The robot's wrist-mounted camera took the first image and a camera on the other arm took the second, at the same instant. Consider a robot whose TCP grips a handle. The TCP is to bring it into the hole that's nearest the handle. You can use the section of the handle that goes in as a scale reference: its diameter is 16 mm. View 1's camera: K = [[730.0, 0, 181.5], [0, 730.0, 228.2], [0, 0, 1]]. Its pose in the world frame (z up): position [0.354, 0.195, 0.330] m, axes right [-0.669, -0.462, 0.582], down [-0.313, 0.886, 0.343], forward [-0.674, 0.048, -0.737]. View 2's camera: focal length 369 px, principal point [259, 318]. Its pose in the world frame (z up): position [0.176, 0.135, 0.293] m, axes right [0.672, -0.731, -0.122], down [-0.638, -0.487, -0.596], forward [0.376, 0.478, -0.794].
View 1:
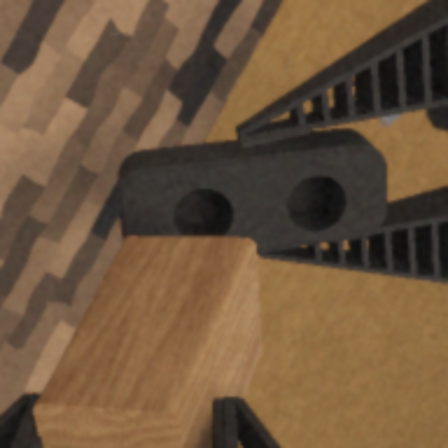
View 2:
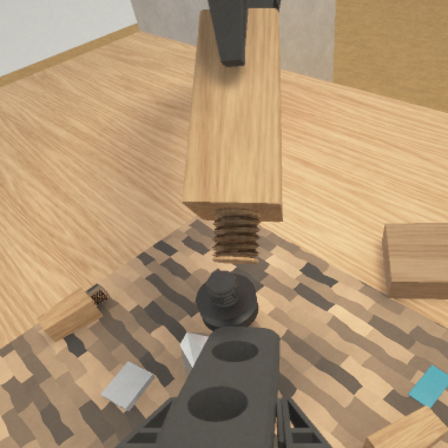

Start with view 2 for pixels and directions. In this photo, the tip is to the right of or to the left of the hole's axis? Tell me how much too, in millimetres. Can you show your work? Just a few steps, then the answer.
Tip at [235, 262], hole at [235, 350]
Gap along the axis ≈ 31.7 mm
Pushed straight in, it lands at [237, 348]
Its miss has a component of 2.0 px to the right
Scale that way ≈ 2.78 px/mm
Offset = 2.0 / 2.78 = 0.7 mm
So: Right, 0.7 mm
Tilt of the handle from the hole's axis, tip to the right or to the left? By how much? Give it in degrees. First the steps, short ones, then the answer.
Tip at [235, 262]
50 mm back along its center line: [240, 105]
If it were straight, that would be at [232, 87]
The difference has a component of 8.7 px to the right
At about 3.33 px/mm, that's 8.7 / 3.33 = 2.6 mm
Its back end leans asin(2.6 / 50) = 3° that way, so its tip points to the left
So: Left, 3°
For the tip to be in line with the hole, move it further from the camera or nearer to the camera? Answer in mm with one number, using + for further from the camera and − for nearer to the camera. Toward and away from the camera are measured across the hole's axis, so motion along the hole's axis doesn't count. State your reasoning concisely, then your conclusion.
View 2: tip at [235, 262], hole at [235, 350]
View 1: tip at [207, 265], hole at [203, 216]
Let g be the gap along the axis, d the offset away from view 2's camera, and s the offset to the right in view 2
s ≈ 0.7 mm
In view 2 it looks 29.1 mm out along the axis: 0.89 g + 0.45 d = 29.1
In view 1 it looks -1.8 mm across the axis (right is positive): -1.0 d - 0.02 s = -1.8
Solving: g = 31.8 mm, d = 1.8 mm
So: -1.8
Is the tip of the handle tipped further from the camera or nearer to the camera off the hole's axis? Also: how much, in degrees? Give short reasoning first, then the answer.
If it were straight, the handle would be seen about 77° from end-on
It's seen about 94° from end-on
Its back end leans 94 - 77 = 17° further from the camera, so its tip points nearer to the camera
So: Nearer, 17°
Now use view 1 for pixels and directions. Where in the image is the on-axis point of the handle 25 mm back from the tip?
[183, 318]
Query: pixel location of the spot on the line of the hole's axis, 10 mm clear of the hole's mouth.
[207, 230]
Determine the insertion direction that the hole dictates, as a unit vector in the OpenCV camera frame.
[-0.06, -0.39, 0.92]
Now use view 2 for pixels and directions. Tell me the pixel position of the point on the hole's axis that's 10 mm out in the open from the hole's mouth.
[234, 325]
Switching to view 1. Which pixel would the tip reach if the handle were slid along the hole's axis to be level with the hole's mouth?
[196, 216]
